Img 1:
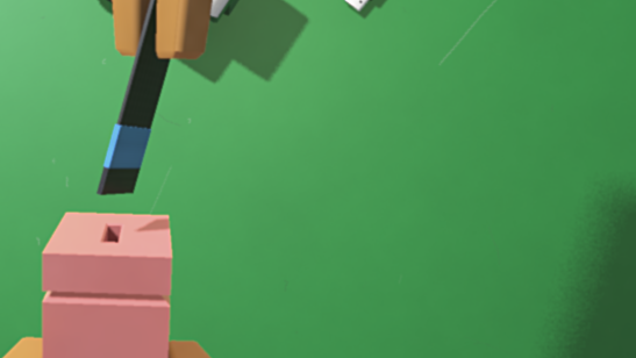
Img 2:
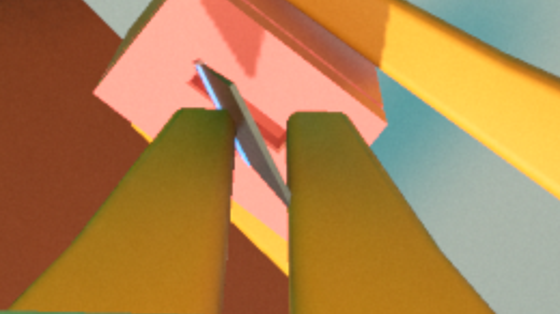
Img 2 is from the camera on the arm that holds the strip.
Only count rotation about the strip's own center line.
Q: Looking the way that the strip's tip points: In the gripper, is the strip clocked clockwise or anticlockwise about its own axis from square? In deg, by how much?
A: Anticlockwise, 28.8°
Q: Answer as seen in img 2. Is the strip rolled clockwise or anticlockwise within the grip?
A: Anticlockwise
